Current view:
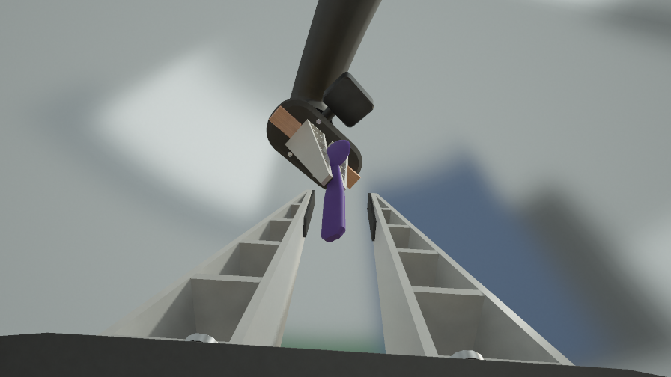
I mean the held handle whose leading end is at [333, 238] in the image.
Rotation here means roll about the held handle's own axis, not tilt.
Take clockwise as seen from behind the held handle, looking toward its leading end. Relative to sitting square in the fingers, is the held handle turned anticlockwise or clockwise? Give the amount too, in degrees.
15° anticlockwise
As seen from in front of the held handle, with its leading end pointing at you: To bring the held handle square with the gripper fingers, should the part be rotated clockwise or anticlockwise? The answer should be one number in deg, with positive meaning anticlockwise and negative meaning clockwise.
15
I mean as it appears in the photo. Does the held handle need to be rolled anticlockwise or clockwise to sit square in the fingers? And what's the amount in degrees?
15° anticlockwise
